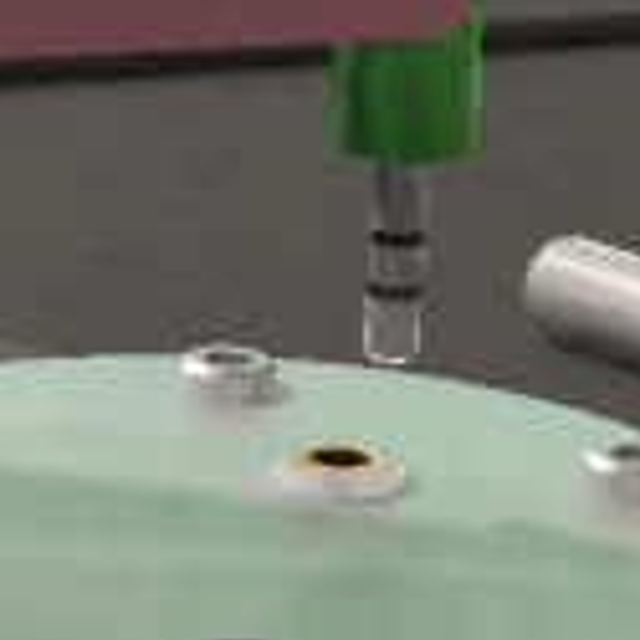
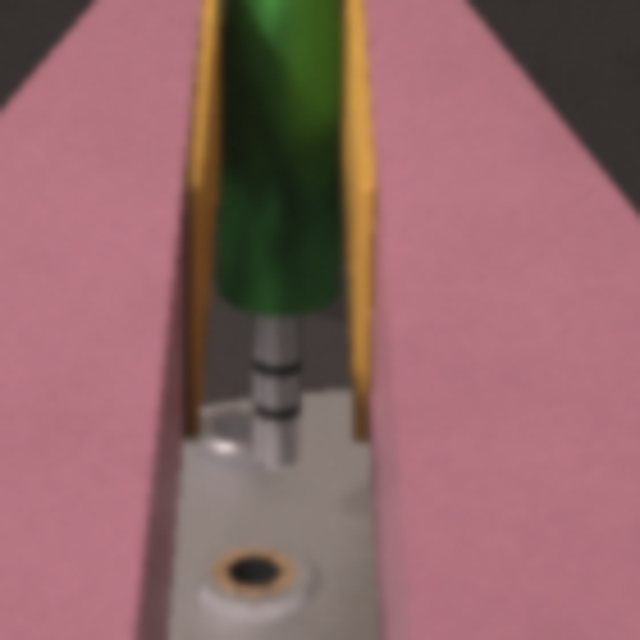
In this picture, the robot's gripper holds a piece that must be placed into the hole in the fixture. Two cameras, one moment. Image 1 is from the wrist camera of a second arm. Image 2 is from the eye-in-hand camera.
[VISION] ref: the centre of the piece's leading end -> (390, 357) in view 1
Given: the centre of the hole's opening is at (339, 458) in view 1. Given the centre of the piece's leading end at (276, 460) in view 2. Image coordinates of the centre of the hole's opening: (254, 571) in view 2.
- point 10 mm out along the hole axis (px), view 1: (347, 310)
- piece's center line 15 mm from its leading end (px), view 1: (403, 129)
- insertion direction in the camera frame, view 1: [-0.05, 0.95, 0.30]
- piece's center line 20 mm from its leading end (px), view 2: (280, 211)
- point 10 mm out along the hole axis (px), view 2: (255, 449)
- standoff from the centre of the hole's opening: 7.4 mm
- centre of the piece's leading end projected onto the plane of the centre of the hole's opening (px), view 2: (274, 549)
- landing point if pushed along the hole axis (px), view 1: (384, 468)
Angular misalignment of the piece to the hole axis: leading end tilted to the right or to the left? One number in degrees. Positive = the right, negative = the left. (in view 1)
0.0
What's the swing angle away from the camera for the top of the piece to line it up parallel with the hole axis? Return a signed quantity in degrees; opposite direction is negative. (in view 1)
0.0
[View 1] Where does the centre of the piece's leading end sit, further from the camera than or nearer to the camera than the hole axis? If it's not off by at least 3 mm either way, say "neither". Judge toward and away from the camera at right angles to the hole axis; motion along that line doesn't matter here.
neither
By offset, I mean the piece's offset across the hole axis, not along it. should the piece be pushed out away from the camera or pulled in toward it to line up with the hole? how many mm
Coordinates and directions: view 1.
pushed out away from the camera, 1.4 mm
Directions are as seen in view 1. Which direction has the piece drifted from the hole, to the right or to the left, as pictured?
It has drifted to the right.
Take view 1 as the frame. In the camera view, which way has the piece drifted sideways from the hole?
To the right
